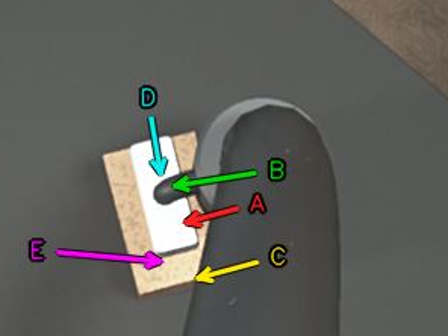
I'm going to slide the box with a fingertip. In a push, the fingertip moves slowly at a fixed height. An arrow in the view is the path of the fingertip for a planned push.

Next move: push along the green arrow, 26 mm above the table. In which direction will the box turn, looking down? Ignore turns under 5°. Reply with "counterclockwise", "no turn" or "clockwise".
counterclockwise
